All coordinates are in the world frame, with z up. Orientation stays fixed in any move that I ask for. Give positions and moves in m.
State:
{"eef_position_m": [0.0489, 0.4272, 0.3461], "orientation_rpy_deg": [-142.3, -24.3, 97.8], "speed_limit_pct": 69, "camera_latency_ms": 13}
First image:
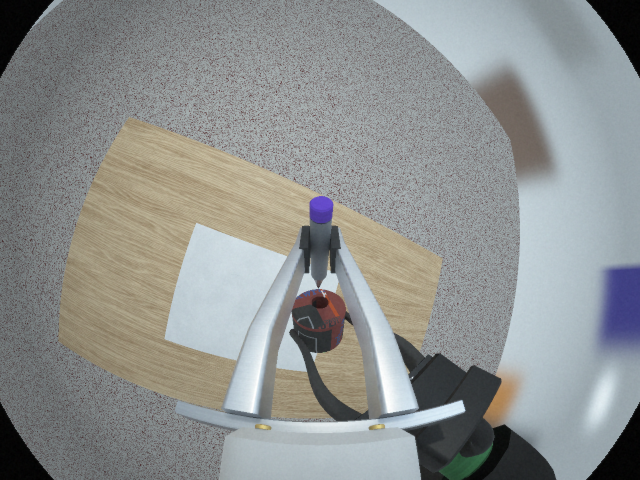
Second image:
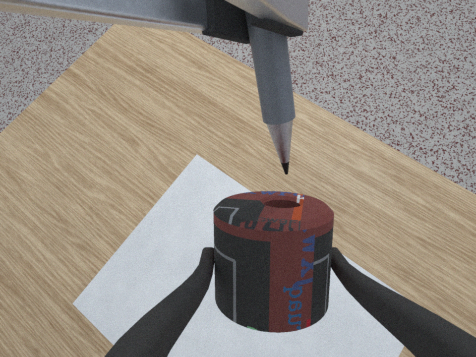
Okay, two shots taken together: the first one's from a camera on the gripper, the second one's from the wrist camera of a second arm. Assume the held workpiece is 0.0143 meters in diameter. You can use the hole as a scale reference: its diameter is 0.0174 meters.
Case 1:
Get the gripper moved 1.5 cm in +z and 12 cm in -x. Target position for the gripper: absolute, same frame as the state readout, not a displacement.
[-0.0711, 0.4272, 0.3611]
